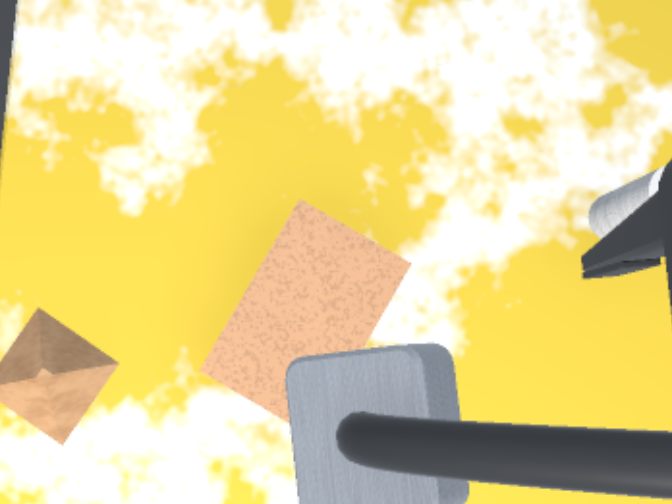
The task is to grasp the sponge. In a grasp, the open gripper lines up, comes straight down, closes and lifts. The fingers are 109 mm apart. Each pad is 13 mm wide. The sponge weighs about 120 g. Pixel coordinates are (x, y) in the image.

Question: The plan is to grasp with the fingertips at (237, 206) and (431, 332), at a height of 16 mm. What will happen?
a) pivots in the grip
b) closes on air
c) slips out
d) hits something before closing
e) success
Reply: e
